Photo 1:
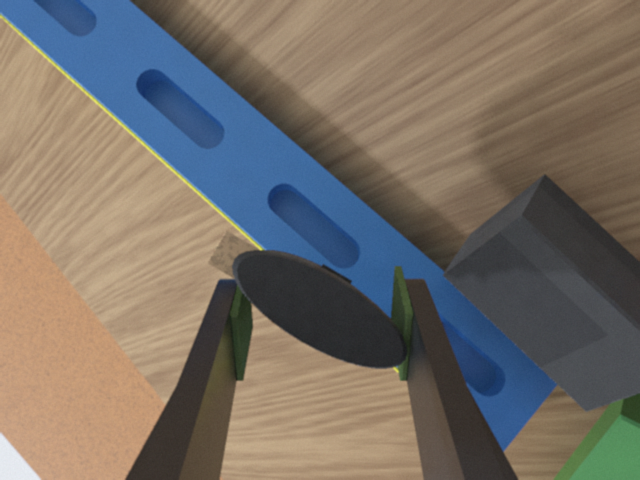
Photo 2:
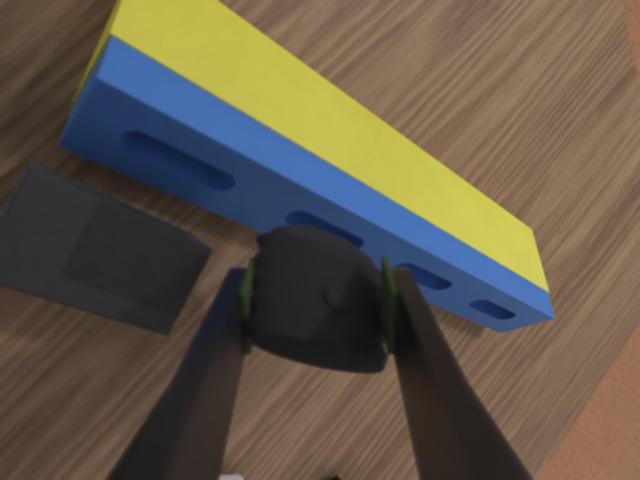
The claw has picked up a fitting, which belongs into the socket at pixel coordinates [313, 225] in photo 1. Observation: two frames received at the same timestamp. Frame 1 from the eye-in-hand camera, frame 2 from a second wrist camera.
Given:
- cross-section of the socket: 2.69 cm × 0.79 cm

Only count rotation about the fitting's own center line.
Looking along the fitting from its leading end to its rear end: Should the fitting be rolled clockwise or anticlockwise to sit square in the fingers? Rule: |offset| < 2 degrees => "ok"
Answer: Clockwise
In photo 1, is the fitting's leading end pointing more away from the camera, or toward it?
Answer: Away
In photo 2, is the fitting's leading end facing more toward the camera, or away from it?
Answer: Away
